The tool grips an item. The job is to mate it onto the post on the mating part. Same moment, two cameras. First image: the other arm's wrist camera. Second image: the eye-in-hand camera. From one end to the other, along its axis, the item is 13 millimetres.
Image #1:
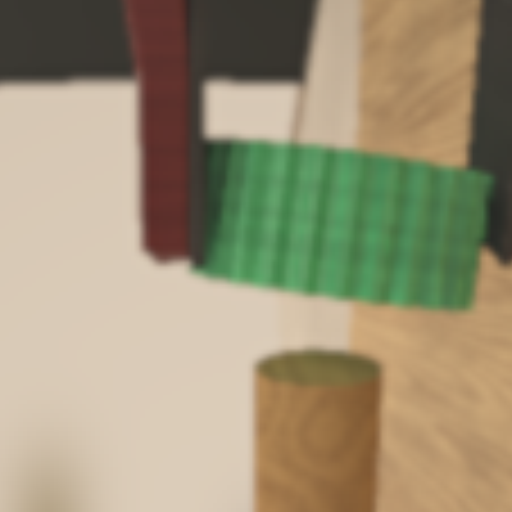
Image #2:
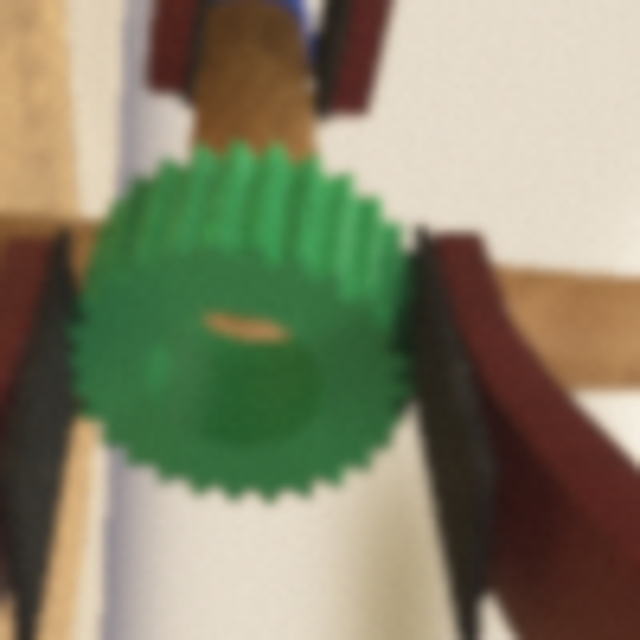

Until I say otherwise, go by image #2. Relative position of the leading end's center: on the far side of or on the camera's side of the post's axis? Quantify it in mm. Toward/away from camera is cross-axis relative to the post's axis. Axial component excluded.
camera's side, 4.1 mm
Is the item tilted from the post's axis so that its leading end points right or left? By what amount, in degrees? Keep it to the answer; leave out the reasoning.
right, 8.1°
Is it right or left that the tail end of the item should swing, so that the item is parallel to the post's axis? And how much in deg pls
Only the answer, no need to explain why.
right, 8.1°
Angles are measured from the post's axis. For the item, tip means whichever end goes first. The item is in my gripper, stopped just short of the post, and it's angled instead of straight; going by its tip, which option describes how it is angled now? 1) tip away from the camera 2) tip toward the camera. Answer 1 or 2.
2
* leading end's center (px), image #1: x=330, y=288
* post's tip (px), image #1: x=318, y=366
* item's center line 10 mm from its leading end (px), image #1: x=344, y=190
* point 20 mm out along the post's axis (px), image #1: x=323, y=180
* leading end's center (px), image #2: x=255, y=277
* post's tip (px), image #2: x=257, y=262
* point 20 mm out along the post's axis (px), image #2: x=260, y=385
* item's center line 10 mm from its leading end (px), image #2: x=240, y=354
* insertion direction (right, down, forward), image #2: [0.02, -0.53, 0.85]
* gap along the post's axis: 9.6 mm
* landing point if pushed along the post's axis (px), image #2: x=254, y=223
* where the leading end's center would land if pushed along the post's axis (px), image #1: x=328, y=378
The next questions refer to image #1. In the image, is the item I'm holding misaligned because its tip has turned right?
No
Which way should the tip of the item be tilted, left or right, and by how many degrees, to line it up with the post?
Right, 6.3 degrees
